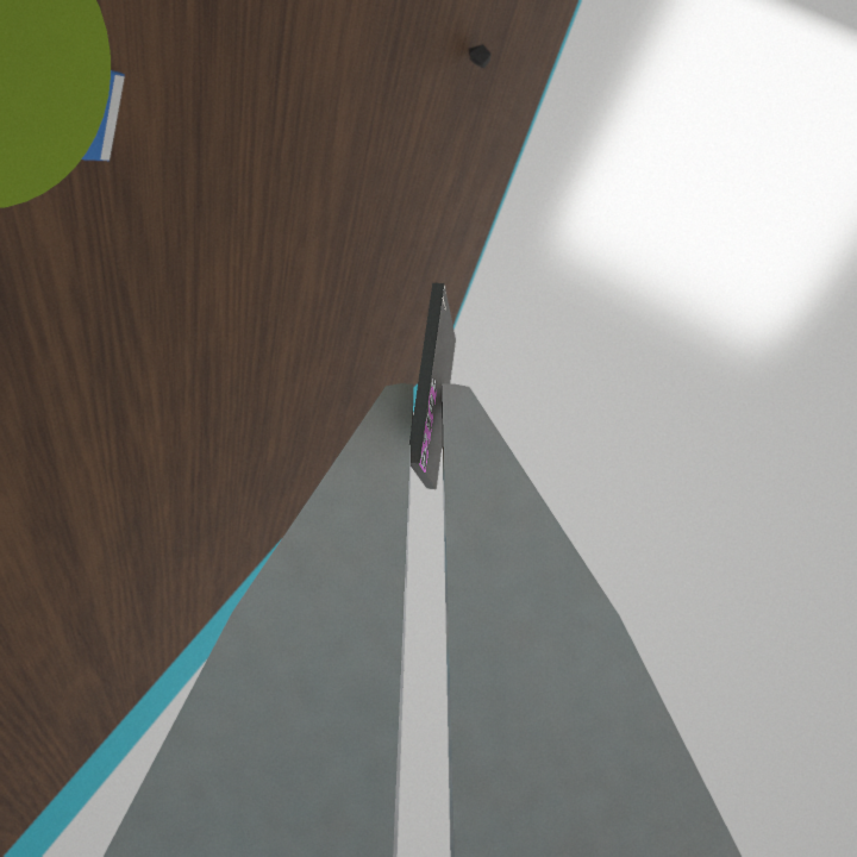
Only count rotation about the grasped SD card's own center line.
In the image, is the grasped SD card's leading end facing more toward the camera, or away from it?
away

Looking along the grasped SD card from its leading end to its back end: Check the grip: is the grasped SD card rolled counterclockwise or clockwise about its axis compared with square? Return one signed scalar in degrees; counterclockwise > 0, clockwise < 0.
-7
